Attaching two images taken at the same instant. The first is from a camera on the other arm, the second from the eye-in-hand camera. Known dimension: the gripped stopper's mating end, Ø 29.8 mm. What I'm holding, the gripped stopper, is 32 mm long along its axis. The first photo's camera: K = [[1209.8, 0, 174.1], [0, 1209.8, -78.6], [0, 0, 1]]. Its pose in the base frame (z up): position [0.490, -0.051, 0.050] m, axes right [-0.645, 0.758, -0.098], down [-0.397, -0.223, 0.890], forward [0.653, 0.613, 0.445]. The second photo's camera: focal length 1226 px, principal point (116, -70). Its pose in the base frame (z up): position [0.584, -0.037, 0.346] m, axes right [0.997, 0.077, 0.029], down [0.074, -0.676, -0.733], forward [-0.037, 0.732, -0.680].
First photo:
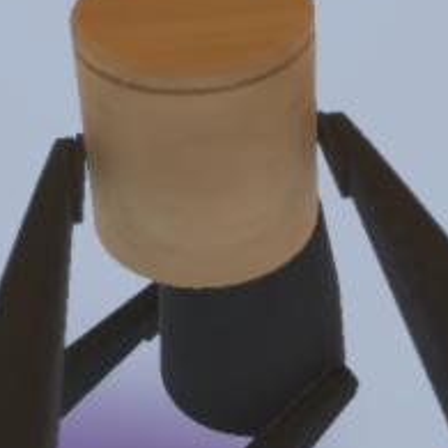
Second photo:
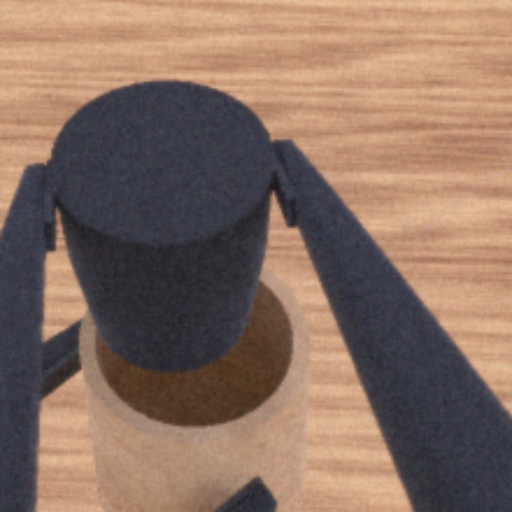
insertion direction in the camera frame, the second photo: [0.07, 0.82, 0.57]
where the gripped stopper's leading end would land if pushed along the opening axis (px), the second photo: (171, 309)
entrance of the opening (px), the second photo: (193, 337)
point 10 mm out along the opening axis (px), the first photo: (208, 256)
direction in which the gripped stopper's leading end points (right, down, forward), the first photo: [-0.07, -0.89, -0.45]
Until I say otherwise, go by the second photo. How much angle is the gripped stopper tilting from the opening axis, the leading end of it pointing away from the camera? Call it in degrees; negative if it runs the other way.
0
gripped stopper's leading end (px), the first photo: (244, 210)
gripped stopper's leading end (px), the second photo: (171, 304)
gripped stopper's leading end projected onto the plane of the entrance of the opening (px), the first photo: (244, 203)
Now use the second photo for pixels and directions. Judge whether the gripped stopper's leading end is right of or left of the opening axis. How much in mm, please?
3.2 mm left
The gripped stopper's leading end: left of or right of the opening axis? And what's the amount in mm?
3.2 mm left
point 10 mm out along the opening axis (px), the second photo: (191, 295)
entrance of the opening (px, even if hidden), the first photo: (205, 207)
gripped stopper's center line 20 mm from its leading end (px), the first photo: (249, 305)
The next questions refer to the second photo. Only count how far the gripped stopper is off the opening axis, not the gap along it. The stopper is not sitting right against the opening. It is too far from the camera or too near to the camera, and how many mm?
Too far from the camera, by 5.2 mm.
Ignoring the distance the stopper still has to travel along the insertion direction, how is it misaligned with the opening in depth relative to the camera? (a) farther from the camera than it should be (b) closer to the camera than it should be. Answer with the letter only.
a
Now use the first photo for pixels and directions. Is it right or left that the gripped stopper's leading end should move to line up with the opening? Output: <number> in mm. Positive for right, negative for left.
-6.1
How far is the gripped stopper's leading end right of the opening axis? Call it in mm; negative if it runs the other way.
6.1
